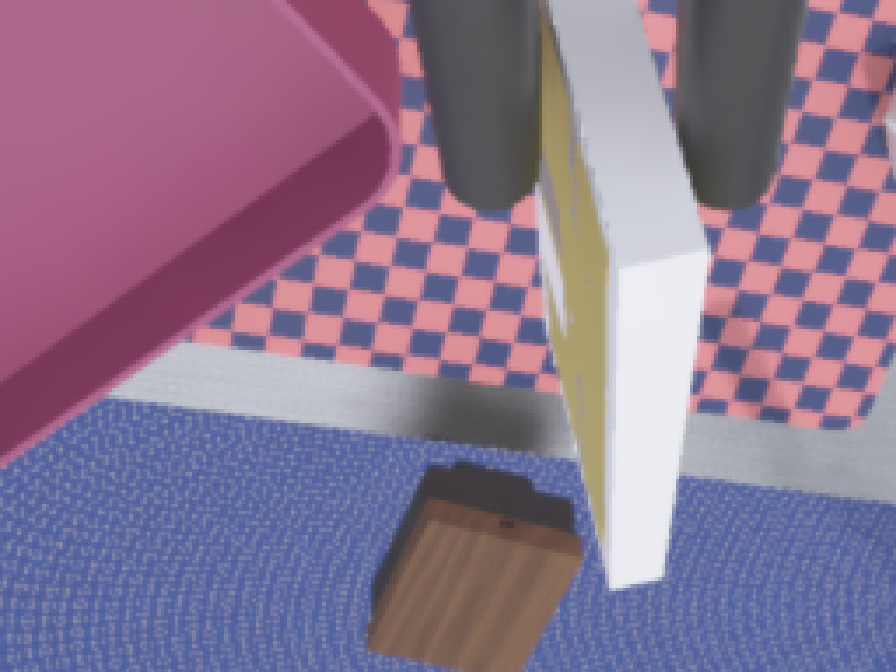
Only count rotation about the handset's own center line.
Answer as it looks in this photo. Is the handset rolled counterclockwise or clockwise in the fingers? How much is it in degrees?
13.6° counterclockwise
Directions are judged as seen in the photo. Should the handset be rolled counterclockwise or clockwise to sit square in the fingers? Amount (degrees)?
13.6° clockwise
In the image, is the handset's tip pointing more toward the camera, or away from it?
Away
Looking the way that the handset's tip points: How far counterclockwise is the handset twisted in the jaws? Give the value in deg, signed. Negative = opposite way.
13.6
